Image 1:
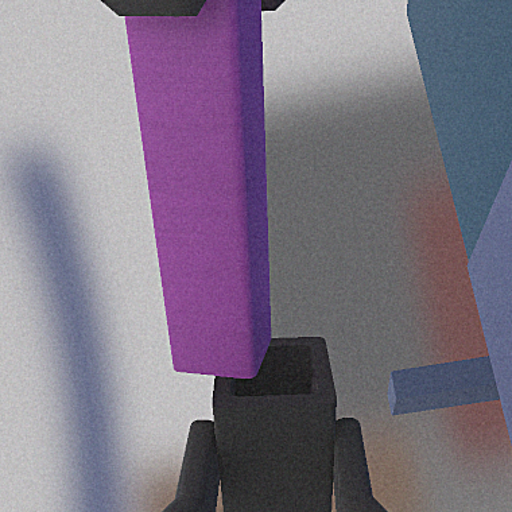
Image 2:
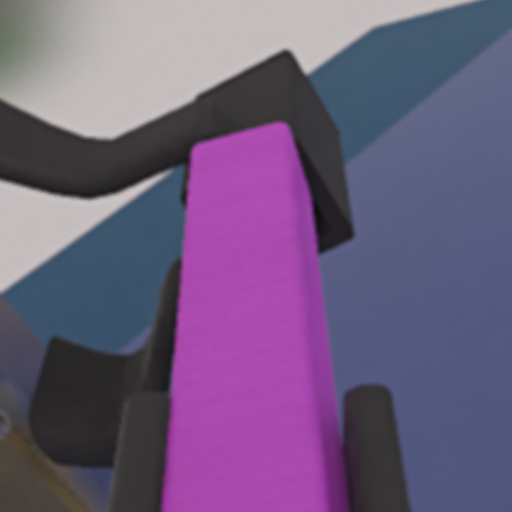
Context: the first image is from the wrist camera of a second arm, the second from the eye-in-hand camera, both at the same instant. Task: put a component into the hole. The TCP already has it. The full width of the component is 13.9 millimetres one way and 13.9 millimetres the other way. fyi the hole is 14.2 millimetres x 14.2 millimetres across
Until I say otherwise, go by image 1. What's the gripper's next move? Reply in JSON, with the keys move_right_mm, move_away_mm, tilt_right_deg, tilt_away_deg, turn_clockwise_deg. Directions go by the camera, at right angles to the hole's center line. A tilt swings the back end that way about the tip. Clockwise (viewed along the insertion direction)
{"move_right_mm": 8.1, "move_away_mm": -2.3, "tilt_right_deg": 0, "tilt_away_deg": -1, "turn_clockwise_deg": -13}
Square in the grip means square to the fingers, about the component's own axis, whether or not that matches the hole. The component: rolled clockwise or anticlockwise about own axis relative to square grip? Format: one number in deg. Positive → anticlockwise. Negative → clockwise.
15
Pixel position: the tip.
(224, 351)
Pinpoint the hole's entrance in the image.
(273, 369)
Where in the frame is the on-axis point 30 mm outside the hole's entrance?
(268, 195)
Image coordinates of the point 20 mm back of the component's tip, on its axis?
(215, 240)
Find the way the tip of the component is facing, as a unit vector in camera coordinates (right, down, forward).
[0.01, 0.87, 0.50]
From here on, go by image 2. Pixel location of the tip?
(252, 176)
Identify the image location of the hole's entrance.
(268, 216)
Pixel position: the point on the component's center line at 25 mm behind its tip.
(255, 276)
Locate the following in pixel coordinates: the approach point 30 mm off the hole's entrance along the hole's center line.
(270, 344)
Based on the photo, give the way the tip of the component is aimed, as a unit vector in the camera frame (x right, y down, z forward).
[-0.08, -0.53, 0.84]
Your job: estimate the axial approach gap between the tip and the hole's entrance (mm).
2.5
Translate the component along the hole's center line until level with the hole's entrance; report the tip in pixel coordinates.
(252, 167)
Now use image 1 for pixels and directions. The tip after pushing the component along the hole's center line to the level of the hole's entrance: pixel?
(225, 364)
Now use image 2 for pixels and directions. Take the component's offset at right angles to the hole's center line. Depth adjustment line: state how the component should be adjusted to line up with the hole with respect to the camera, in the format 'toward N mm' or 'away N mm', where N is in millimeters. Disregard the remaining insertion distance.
away 8.1 mm
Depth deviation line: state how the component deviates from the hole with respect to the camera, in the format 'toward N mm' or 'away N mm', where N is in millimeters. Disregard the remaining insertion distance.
toward 8.1 mm
